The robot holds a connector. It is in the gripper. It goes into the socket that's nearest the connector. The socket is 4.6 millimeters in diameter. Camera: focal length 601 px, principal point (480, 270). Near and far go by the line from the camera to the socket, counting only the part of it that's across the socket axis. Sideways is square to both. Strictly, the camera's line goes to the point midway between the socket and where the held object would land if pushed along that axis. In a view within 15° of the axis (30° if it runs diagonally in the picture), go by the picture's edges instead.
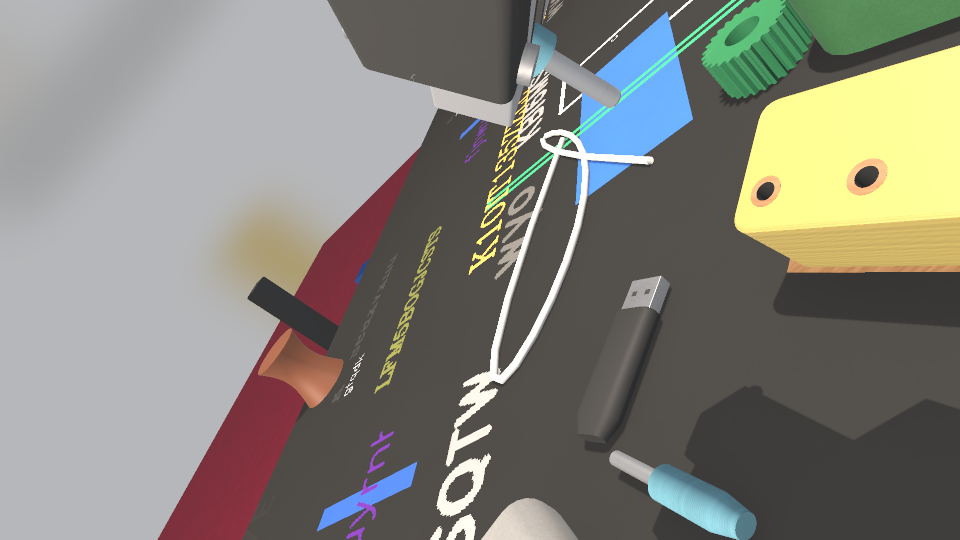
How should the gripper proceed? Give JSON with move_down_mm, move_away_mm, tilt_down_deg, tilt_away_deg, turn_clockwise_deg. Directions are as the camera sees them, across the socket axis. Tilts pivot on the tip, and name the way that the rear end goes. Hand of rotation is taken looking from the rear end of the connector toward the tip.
{"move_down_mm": 0.3, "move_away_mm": 0.0, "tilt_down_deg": 0, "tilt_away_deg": 0, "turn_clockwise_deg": 0}
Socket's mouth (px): (765, 191)
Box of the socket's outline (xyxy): [756, 181, 774, 200]
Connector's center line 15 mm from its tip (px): (555, 63)
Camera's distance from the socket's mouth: 15.2 cm
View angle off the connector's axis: 61 degrees
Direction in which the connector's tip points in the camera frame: [0.85, 0.34, 0.41]
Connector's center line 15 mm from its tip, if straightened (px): (555, 63)
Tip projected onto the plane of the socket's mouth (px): (766, 190)
